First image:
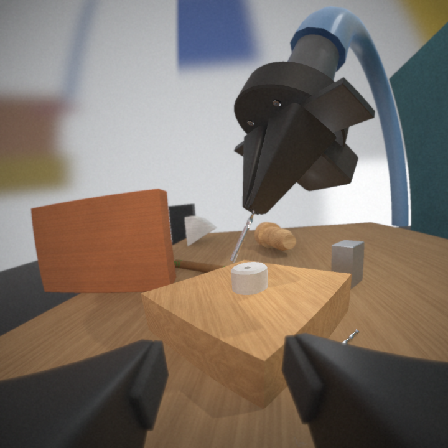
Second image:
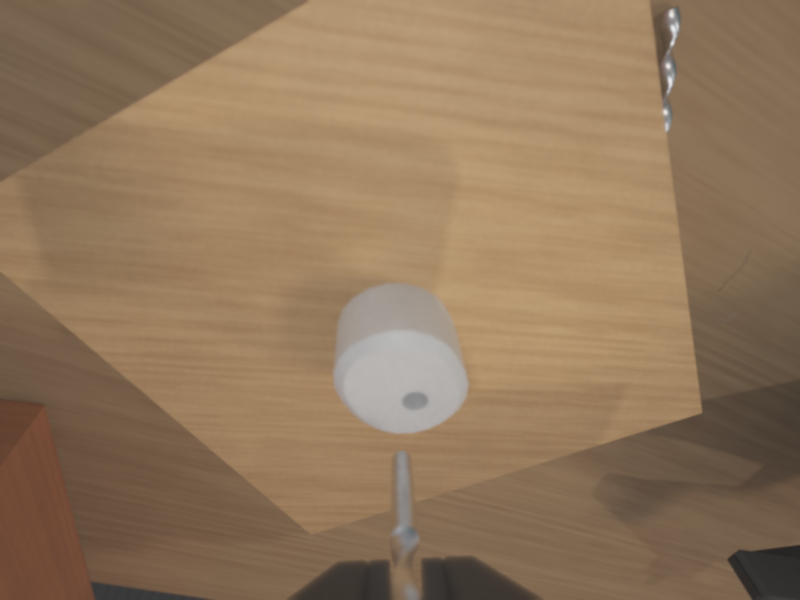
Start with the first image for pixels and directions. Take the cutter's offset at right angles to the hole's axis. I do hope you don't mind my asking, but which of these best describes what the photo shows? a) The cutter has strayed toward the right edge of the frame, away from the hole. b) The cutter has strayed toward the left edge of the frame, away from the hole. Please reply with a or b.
b

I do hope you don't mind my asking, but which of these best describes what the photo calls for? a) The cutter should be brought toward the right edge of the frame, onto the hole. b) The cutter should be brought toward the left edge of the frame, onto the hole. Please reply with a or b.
a

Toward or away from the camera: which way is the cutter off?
Toward the camera

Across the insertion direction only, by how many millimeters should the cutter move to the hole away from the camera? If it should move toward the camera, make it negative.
+1 mm

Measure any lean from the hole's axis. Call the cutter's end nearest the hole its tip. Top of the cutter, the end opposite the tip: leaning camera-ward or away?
Away

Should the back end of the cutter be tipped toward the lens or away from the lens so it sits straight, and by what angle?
Toward the lens, 15°

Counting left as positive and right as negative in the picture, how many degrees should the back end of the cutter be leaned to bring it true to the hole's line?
28°

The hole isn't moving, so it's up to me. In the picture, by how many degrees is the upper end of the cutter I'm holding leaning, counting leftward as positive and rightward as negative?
-28°
